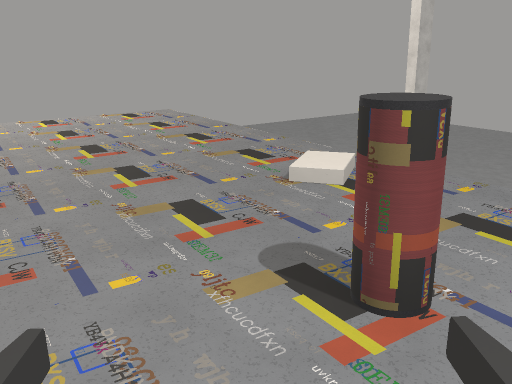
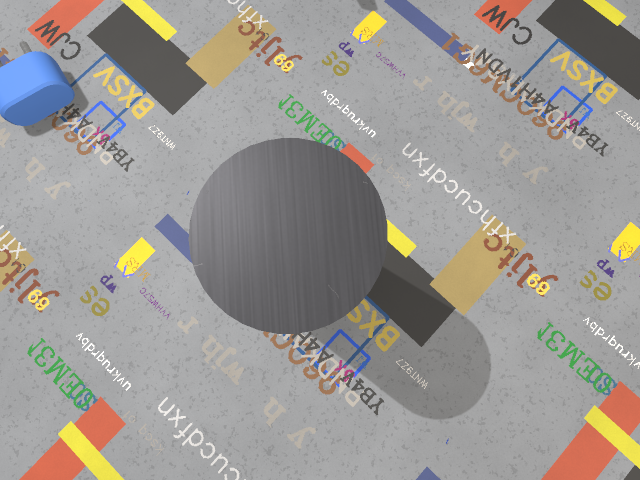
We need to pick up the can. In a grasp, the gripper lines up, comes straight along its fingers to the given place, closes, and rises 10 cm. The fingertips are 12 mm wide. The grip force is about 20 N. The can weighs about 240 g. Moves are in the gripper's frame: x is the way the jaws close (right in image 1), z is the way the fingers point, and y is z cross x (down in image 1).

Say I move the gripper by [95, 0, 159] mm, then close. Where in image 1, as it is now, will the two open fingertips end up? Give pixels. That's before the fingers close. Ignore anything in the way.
[322, 176] and [496, 172]

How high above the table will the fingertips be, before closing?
91 mm

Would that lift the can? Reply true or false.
false

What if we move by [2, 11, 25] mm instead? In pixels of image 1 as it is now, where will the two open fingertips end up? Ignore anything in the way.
[92, 329] and [418, 320]

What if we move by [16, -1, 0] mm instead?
[109, 342] and [508, 330]

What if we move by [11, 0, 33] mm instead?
[123, 284] and [440, 276]
